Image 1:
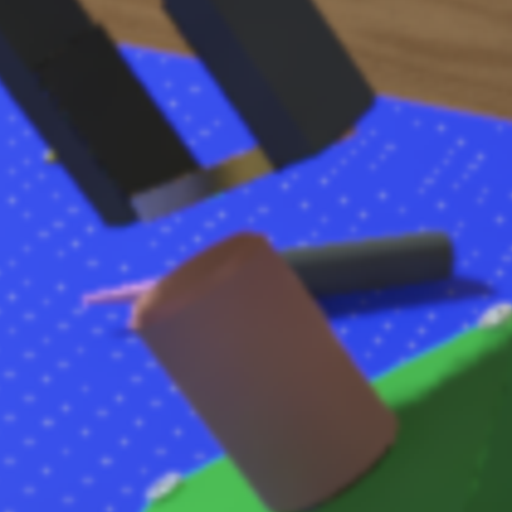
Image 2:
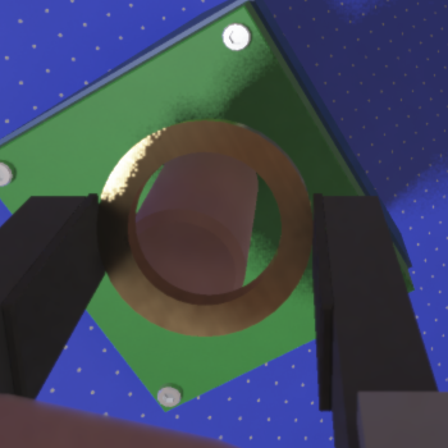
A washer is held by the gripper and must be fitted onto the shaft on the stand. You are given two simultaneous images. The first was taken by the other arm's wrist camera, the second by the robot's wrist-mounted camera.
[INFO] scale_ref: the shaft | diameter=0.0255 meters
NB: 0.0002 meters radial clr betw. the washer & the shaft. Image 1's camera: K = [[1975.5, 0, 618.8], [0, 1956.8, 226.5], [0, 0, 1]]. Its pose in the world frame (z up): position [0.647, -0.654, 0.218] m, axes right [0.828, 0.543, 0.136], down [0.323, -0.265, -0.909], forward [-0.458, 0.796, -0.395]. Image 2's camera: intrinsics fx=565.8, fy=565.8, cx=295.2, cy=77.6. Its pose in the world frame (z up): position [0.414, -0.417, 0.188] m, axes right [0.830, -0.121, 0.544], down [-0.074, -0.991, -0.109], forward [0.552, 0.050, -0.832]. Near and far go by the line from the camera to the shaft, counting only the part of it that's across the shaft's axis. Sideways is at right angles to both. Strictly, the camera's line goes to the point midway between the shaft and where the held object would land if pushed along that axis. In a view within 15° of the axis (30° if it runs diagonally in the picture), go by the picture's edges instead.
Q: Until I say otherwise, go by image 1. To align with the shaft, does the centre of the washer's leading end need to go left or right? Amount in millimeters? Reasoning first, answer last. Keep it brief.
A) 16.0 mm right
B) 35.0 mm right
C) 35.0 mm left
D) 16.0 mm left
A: Leading end at [252, 179], shaft at [191, 270]
Gap along the axis ≈ 6.3 mm
Pushed straight on, it lands at [275, 211]
Its miss has a component of 102.8 px right
Scale that way ≈ 6.43 px/mm
Offset = 102.8 / 6.43 = 16.0 mm
Final answer: D
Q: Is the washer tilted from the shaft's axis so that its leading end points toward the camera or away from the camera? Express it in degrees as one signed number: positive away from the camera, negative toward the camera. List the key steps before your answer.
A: If it were straight, the washer would be seen about 80° from end-on
It's seen about 88° from end-on
Its tail end leans 88 - 80 = 8° away from the camera, so its leading end points toward the camera
Final answer: -8
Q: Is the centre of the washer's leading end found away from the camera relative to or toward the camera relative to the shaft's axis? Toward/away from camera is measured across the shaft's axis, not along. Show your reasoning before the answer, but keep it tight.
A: Image 1: leading end at [252, 179], shaft at [191, 270]
Image 2: leading end at [209, 221], shaft at [179, 273]
Let g be the gap along the axis, d the offset away from image 1's camera, and s the offset to the right in image 1
s ≈ 16.0 mm
In image 1 it looks 6.5 mm out along the axis: 0.98 g + 0.19 d = 6.5
In image 2 it looks 2.0 mm across the axis (right is positive): -0.97 d + 0.25 s = 2.0
Solving: g = 6.2 mm, d = 2.1 mm
Final answer: away
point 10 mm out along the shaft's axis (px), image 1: [154, 219]
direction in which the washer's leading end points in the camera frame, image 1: [0.38, 0.92, 0.12]
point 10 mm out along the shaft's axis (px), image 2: [167, 306]
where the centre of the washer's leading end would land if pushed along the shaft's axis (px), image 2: [214, 205]
